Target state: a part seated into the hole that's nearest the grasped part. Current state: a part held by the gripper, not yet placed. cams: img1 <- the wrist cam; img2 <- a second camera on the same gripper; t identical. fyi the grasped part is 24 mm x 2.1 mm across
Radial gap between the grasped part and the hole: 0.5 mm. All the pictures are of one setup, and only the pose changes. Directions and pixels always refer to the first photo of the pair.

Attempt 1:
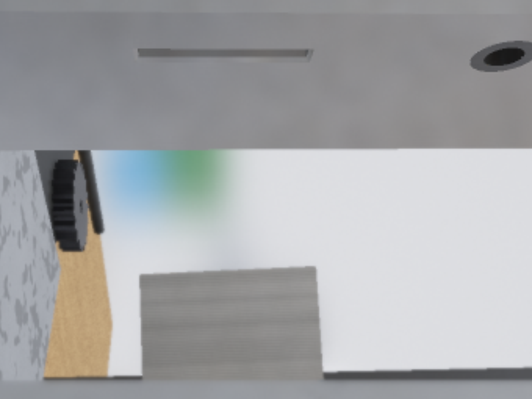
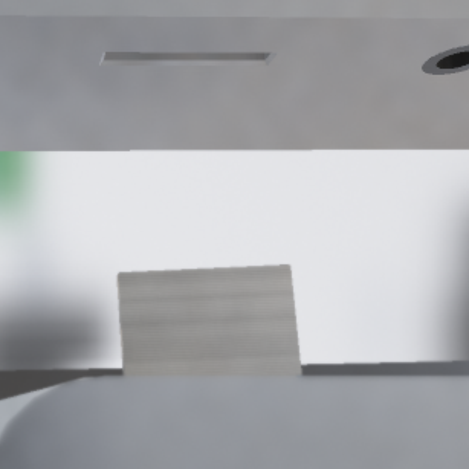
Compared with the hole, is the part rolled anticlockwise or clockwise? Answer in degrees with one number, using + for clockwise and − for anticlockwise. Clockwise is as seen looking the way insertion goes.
-3
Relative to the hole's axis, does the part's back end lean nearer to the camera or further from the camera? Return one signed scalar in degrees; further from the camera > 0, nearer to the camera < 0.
-3
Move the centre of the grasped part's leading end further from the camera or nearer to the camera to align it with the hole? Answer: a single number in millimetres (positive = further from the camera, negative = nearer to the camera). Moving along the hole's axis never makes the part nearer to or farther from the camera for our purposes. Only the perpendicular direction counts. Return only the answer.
3.9
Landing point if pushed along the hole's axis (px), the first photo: [222, 42]

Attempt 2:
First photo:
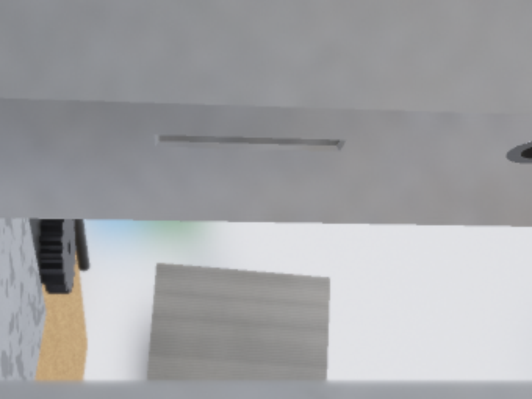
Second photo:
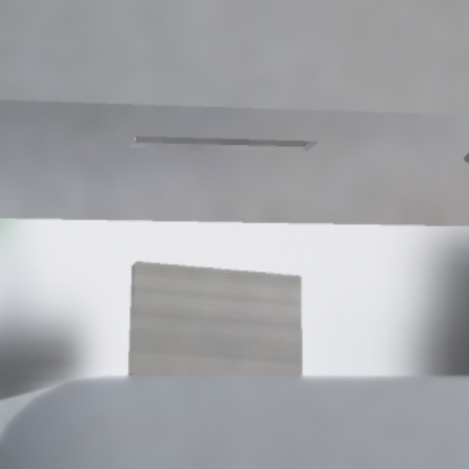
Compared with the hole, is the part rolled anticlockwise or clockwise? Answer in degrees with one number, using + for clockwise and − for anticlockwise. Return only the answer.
1
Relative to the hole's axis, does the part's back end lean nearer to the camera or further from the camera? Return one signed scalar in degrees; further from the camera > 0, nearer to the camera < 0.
-4
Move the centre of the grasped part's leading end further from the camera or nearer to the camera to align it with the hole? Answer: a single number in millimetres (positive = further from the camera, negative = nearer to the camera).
-2.4
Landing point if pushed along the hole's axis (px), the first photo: [242, 150]
